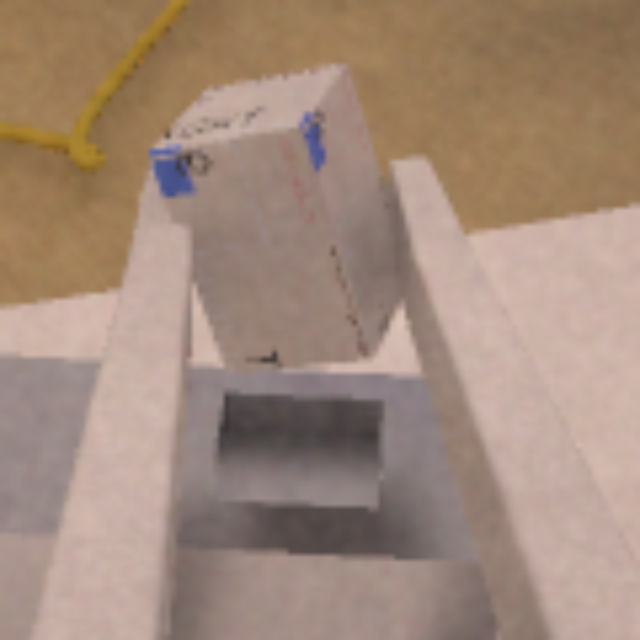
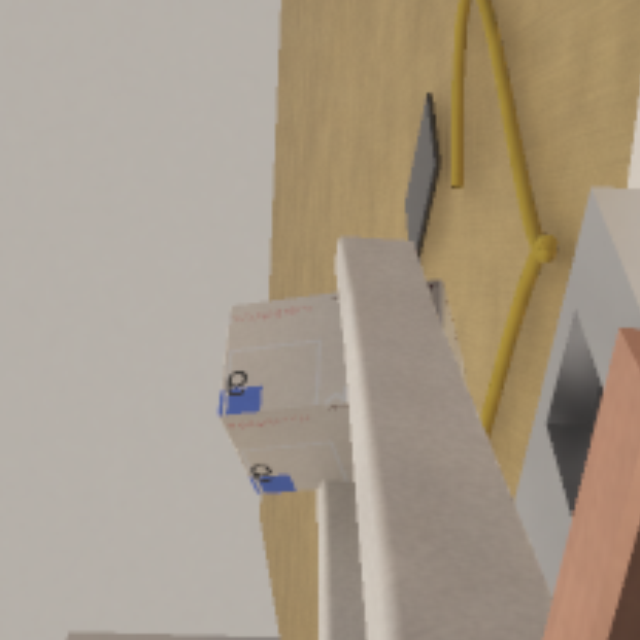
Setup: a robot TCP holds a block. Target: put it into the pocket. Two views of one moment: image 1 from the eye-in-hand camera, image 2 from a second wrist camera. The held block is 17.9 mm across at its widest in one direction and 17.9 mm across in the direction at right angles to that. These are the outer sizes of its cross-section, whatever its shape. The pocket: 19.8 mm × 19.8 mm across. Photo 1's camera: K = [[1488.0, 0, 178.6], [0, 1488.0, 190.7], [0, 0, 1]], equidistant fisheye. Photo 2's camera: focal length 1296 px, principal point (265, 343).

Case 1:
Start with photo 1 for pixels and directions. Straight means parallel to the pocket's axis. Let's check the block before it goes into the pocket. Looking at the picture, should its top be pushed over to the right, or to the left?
Right

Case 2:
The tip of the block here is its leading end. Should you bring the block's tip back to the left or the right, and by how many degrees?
The left, 17°

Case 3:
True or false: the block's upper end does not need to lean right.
false

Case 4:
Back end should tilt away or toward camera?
toward

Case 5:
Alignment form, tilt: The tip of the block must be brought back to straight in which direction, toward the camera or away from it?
The tip must be brought back 9° away from the camera.

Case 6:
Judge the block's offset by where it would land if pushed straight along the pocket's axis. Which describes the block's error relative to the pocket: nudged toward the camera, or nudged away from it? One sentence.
It's nudged away from the camera.

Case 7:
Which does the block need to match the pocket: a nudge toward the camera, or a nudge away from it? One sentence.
It needs a nudge toward the camera.

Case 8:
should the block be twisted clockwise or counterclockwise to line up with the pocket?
counterclockwise

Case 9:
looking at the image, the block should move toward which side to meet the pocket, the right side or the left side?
the left side

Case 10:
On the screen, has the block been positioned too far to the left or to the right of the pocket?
It has been positioned too far to the right.

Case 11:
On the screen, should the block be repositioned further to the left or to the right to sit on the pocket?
It should be repositioned further to the left.

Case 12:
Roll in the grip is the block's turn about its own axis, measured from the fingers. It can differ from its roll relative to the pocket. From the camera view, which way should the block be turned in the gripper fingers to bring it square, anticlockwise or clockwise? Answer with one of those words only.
anticlockwise
